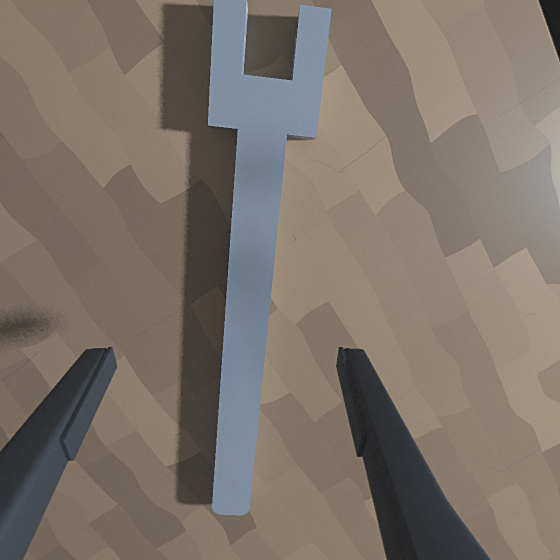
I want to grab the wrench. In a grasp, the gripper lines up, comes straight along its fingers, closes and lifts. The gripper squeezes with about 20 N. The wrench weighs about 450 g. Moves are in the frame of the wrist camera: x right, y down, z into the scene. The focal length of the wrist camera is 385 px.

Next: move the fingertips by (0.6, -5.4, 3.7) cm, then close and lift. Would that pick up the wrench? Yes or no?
No

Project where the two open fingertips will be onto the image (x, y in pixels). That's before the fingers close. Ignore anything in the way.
(169, 200) and (337, 203)

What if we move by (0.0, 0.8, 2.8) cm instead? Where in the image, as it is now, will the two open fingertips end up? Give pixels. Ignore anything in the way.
(147, 363) and (326, 362)
